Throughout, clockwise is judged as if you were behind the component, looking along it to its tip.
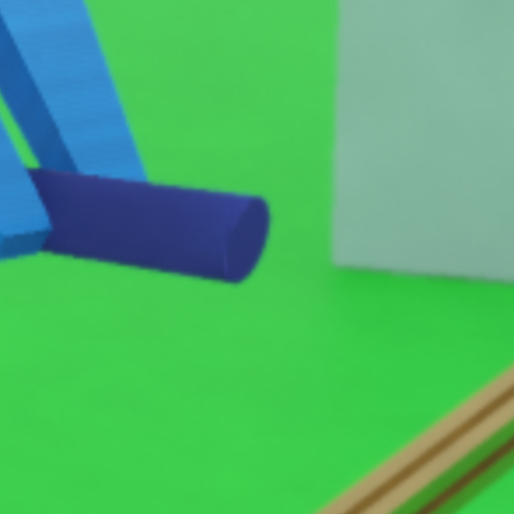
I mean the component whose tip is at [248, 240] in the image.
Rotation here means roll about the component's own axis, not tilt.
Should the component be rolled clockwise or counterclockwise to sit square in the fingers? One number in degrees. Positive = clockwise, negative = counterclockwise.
28.6
